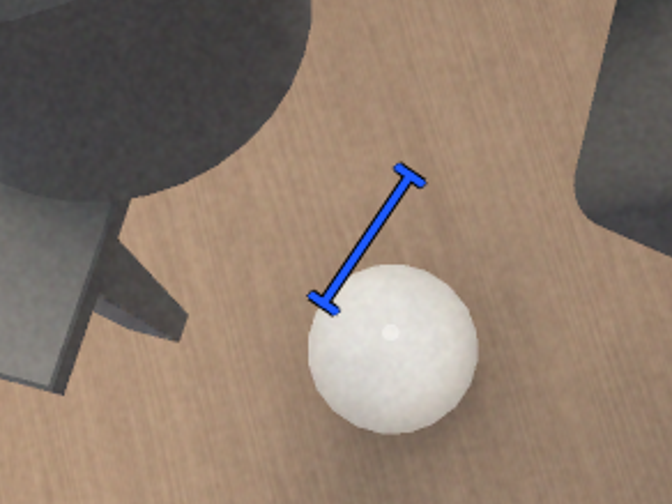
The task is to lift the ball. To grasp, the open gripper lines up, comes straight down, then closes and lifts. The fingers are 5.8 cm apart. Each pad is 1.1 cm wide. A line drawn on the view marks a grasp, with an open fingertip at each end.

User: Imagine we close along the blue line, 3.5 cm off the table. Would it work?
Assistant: No.
